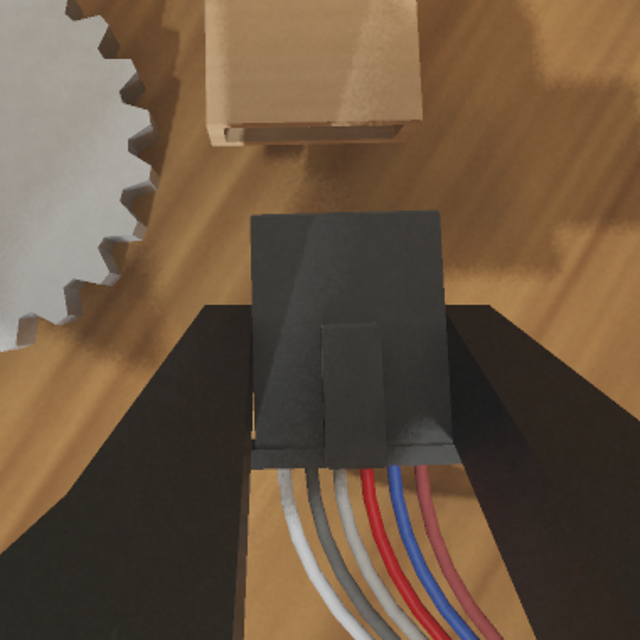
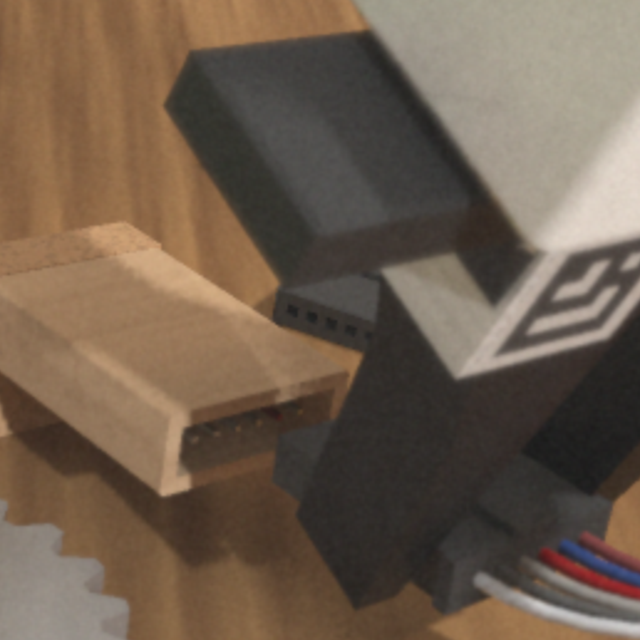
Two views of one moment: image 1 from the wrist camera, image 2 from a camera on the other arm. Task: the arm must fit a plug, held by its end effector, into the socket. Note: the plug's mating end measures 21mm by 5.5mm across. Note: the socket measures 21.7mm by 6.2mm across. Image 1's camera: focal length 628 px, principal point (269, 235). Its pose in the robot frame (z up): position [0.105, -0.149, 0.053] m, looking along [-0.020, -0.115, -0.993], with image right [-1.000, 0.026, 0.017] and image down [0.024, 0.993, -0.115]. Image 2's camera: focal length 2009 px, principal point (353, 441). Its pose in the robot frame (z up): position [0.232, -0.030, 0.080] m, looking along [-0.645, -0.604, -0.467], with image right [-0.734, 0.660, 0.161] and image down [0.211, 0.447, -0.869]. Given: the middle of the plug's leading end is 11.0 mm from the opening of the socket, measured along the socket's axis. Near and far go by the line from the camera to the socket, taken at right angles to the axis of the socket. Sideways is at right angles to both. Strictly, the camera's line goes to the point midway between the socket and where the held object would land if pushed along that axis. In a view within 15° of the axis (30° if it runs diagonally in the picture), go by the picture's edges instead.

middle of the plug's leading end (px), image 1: (341, 215)
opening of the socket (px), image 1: (311, 133)
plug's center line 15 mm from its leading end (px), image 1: (347, 347)
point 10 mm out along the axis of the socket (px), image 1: (314, 213)
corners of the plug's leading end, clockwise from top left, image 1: (249, 214), (439, 209), (427, 216), (251, 221)
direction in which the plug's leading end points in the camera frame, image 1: [-0.03, -0.99, 0.11]
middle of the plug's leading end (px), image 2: (348, 434)
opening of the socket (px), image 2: (257, 431)
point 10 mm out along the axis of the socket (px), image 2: (316, 473)
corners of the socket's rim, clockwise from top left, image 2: (182, 427), (335, 387), (326, 435), (175, 478)
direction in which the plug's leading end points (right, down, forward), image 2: [-0.66, -0.45, 0.60]
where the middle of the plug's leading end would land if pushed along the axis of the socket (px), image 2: (282, 389)
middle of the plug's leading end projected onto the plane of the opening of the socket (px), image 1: (338, 122)

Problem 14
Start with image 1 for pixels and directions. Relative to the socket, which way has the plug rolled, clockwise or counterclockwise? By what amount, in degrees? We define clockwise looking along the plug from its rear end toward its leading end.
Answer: 1° counterclockwise

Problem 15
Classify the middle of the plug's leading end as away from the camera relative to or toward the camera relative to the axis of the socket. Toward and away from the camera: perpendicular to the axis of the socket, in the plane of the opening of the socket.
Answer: toward

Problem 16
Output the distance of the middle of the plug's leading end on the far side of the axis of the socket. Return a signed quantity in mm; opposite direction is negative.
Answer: -4

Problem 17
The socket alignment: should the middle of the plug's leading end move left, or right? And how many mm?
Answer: 3 mm left

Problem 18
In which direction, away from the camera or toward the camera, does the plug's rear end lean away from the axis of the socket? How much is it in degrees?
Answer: 0°
